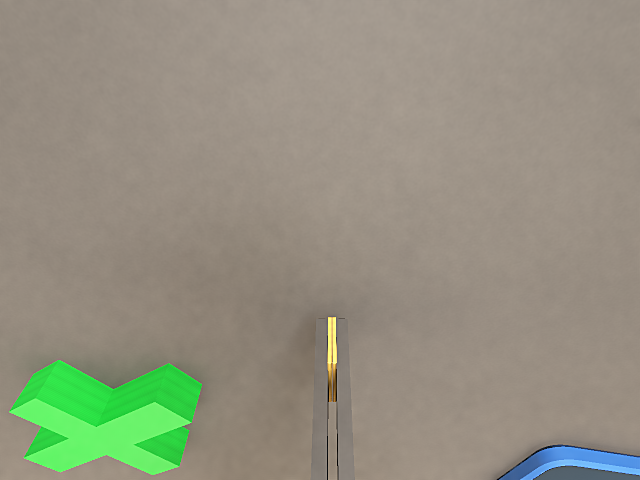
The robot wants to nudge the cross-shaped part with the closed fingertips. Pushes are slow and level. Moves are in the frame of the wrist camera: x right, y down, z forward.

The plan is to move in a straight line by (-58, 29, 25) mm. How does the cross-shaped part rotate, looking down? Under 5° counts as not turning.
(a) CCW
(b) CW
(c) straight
c

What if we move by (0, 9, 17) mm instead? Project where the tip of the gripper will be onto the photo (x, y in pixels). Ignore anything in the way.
(330, 354)

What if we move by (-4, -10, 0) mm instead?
(318, 301)

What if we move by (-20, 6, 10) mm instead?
(265, 349)

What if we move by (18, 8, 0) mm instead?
(395, 365)

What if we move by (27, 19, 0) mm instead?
(427, 403)
